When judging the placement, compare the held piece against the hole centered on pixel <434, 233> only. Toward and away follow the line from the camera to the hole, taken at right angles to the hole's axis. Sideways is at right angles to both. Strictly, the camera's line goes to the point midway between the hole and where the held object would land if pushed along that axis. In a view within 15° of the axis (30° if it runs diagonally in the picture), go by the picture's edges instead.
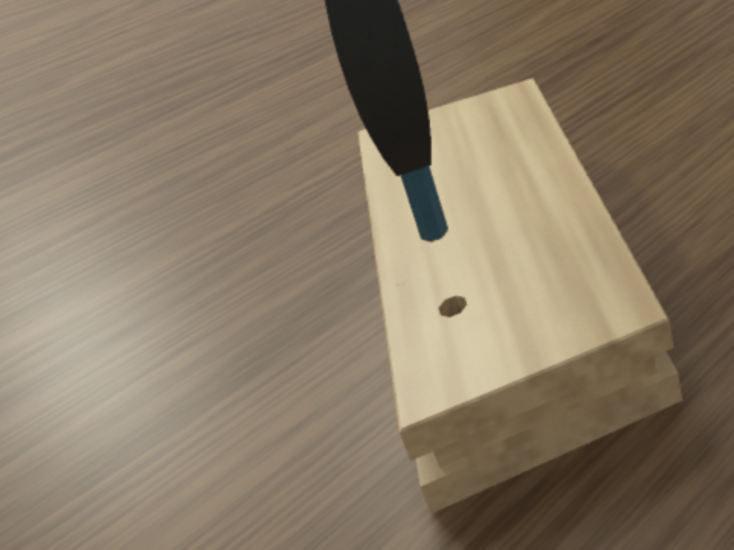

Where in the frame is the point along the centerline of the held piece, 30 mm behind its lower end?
(383, 69)

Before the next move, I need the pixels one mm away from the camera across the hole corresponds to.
2.9

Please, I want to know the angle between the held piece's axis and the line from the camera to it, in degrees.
55 degrees

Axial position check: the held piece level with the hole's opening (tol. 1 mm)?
no

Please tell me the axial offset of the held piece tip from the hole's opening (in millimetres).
28.2 mm

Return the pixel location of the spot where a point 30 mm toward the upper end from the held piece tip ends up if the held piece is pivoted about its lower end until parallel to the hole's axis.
(384, 72)

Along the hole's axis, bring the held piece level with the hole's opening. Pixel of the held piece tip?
(472, 356)

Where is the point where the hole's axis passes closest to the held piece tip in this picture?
(400, 123)

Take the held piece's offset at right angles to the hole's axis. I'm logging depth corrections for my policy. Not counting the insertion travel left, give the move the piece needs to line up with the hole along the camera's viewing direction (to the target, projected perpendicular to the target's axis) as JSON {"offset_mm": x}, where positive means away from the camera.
{"offset_mm": 37.2}

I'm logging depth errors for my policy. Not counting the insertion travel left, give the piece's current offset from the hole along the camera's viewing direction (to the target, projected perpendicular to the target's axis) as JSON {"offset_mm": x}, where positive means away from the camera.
{"offset_mm": -37.2}

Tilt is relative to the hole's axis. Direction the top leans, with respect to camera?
Away from the camera.

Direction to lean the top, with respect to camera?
Toward the camera.
